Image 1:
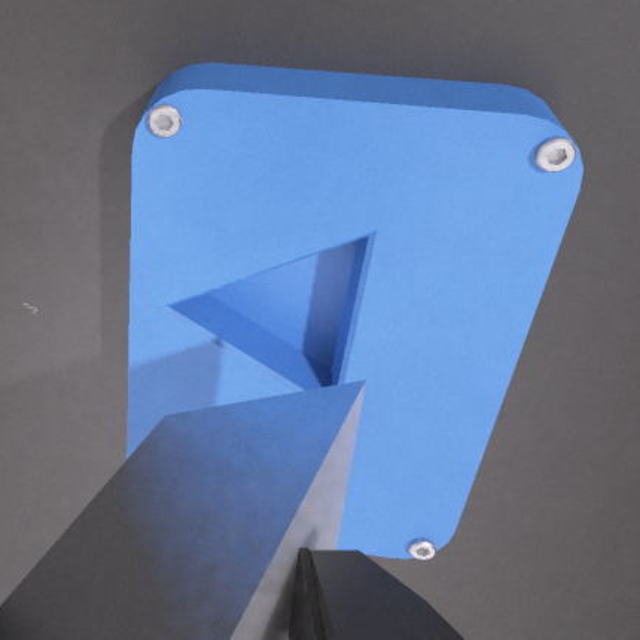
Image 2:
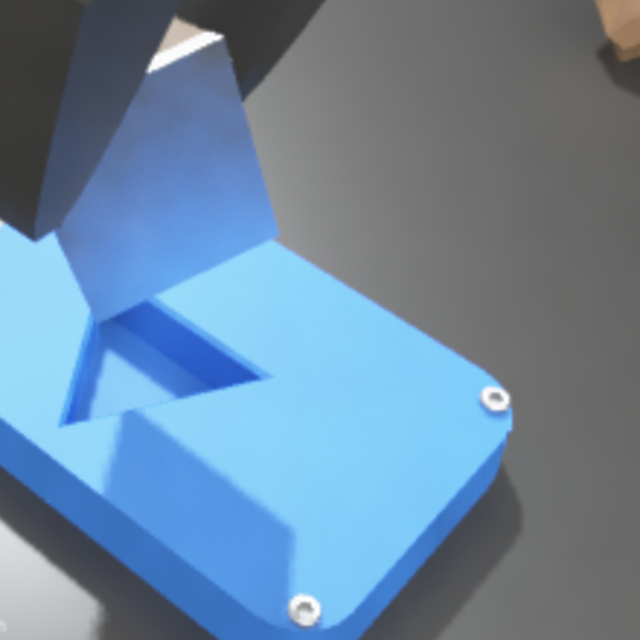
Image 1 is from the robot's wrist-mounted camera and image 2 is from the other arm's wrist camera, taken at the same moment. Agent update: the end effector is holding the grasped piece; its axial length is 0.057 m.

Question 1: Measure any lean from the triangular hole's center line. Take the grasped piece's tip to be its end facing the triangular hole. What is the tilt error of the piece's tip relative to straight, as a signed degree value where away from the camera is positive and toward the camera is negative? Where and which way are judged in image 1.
+7°

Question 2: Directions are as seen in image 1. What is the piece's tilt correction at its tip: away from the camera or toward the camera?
The tip needs 7° toward the camera.

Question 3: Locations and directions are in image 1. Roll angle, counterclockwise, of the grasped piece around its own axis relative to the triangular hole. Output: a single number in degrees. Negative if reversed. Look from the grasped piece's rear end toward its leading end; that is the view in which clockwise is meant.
2

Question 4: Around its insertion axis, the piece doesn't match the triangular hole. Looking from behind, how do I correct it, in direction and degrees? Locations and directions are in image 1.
Clockwise by 2°

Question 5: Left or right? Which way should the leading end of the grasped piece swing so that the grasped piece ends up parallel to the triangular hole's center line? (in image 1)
left

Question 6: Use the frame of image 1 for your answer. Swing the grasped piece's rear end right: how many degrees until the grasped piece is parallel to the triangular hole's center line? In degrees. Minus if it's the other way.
19

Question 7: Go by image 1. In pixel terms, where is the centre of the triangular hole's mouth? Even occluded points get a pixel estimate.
[287, 323]

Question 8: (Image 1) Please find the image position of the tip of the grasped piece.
[285, 451]

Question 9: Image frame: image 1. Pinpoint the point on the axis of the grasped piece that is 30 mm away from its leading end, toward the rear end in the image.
[202, 589]

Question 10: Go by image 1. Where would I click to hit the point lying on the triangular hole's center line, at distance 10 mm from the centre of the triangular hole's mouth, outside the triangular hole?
[286, 356]

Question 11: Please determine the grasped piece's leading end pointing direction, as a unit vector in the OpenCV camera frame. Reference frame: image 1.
[0.49, -0.40, 0.78]

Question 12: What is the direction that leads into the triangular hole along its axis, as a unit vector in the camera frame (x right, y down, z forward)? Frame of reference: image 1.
[0.17, -0.53, 0.83]

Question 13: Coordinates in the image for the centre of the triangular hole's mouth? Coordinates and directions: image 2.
[145, 352]

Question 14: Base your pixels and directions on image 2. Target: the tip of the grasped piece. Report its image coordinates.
[166, 240]

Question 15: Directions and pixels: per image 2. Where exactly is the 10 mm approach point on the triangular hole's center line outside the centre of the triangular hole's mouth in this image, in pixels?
[148, 316]

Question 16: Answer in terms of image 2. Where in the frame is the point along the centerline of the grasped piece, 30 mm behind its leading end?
[129, 140]

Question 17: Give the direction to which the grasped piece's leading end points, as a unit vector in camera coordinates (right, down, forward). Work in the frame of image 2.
[0.25, 0.64, 0.73]

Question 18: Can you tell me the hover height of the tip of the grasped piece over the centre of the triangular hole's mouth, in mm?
30.9 mm

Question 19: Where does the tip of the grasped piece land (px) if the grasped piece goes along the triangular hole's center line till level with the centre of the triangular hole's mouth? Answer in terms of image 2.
[155, 357]

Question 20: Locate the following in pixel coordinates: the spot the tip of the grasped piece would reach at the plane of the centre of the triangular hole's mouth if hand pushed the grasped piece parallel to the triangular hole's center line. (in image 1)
[289, 332]
